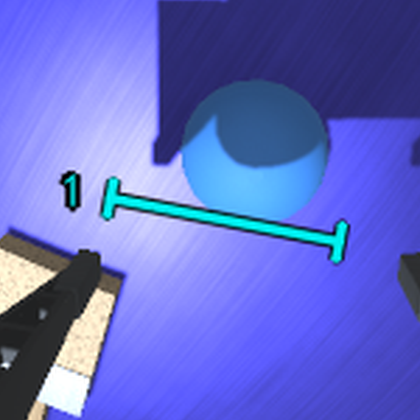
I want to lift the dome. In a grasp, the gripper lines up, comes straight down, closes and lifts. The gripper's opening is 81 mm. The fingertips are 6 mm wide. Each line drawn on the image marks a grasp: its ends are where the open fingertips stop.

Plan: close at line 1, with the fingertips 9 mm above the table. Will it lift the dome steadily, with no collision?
No.
